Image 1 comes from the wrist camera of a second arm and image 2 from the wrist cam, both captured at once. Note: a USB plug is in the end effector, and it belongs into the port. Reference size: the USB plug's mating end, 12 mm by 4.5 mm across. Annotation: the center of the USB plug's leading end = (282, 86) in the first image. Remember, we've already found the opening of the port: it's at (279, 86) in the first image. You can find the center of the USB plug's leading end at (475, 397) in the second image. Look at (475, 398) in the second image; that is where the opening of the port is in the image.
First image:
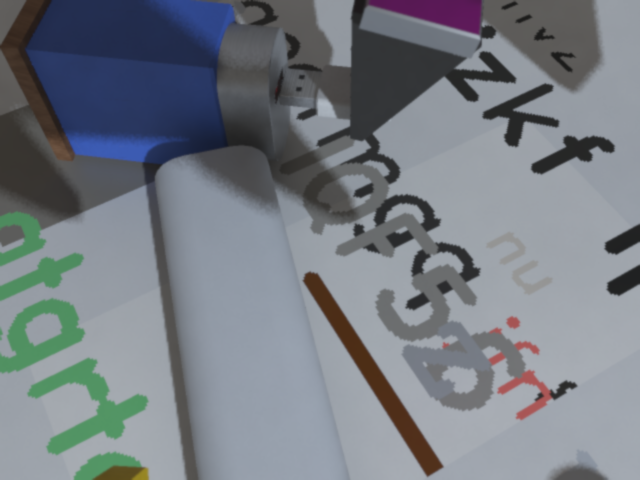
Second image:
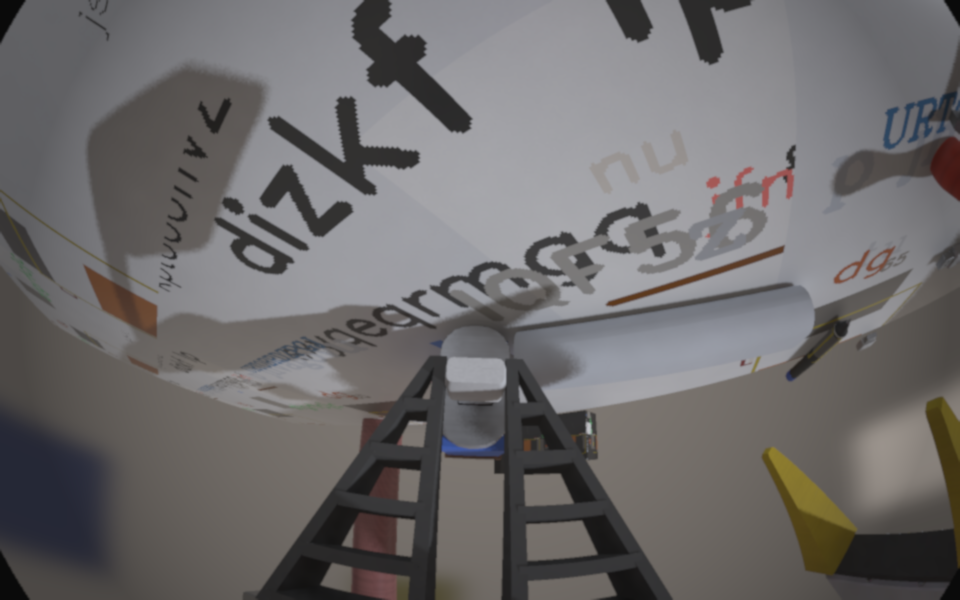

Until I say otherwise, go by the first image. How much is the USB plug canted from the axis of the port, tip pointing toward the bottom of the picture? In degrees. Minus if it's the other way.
0

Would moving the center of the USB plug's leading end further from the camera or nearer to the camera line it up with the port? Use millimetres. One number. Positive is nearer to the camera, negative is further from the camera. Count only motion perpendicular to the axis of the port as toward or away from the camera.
-0.1

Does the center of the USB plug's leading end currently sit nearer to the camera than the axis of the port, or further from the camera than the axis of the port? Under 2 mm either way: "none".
none
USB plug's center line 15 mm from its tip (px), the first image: (329, 91)
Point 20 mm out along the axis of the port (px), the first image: (341, 92)
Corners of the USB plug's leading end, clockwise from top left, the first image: (285, 67), (286, 78), (279, 105), (278, 95)
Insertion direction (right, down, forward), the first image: [-0.99, -0.12, 0.10]
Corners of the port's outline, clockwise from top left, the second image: (458, 391), (492, 392), (492, 405), (458, 404)
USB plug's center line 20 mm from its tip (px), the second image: (475, 384)
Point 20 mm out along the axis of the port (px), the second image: (475, 385)
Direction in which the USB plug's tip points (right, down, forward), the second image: [-0.03, 0.49, 0.87]
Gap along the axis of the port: 1.3 mm
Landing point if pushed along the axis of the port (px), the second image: (475, 398)
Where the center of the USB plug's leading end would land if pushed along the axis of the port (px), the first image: (278, 86)

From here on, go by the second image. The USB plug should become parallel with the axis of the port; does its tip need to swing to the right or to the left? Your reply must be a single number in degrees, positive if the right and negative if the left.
0

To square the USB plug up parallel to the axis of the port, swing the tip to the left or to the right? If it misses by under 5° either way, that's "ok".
ok
